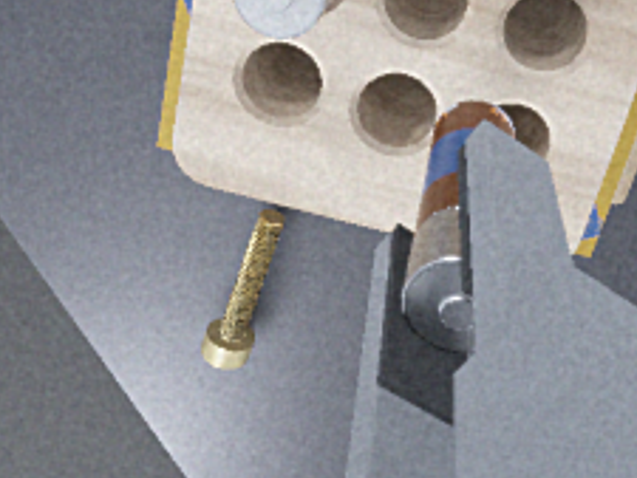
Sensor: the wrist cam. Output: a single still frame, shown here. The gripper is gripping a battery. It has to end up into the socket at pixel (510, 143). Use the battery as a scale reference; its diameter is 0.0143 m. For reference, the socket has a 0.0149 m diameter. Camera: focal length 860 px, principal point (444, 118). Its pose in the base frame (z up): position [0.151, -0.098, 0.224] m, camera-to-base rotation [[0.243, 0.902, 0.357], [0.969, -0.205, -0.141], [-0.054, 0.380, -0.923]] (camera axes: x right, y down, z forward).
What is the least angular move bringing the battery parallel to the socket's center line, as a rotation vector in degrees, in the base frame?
[-1, -1, 0]

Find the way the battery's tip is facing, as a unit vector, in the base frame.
[-0.02, 0.02, -1.00]

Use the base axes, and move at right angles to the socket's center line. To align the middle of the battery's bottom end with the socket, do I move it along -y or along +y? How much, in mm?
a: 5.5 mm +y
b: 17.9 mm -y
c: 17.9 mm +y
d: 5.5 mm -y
a

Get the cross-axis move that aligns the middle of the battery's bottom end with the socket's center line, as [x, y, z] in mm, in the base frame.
[5.7, 5.5, 0.0]

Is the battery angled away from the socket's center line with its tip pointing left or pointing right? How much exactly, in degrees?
1° right

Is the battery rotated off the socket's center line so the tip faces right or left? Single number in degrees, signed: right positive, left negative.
1

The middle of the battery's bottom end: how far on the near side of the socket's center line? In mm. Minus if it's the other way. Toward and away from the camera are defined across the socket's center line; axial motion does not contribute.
4.3

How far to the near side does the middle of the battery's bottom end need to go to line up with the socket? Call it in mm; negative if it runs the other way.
-4.3
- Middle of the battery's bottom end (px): (473, 136)
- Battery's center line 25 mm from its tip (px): (467, 207)
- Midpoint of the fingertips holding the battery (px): (460, 208)
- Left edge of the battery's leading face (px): (433, 135)
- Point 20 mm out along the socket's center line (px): (512, 192)
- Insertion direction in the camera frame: [0.05, -0.38, 0.92]
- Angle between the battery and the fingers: 4°
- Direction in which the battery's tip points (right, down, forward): [0.07, -0.40, 0.91]
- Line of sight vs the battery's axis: 25°
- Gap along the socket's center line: 7.0 mm
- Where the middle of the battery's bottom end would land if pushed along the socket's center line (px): (474, 121)
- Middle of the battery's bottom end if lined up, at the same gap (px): (511, 159)
